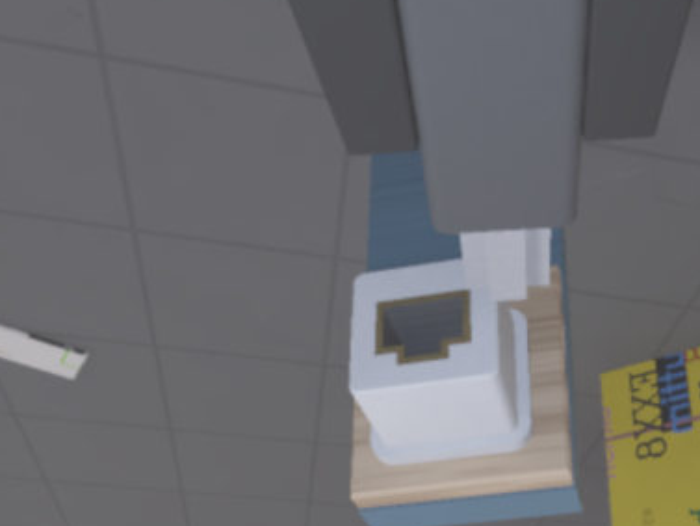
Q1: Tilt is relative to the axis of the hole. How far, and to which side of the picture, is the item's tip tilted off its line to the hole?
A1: 8° to the left
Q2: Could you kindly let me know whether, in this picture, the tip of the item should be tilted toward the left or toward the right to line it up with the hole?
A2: The tip should be tilted toward the right.
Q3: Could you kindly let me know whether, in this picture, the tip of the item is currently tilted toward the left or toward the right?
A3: The tip is tilted toward the left.
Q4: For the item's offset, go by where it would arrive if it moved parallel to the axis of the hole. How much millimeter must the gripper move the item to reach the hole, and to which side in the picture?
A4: 13.9 mm to the left
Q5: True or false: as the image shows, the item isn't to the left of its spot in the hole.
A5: True
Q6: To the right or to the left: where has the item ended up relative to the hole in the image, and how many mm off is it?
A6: To the right, 13.9 mm
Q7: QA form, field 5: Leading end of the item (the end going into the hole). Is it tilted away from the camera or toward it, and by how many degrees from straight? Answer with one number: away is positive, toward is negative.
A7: 3°
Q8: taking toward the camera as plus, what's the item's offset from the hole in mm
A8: -0.7 mm
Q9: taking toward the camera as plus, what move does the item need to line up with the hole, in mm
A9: +0.7 mm
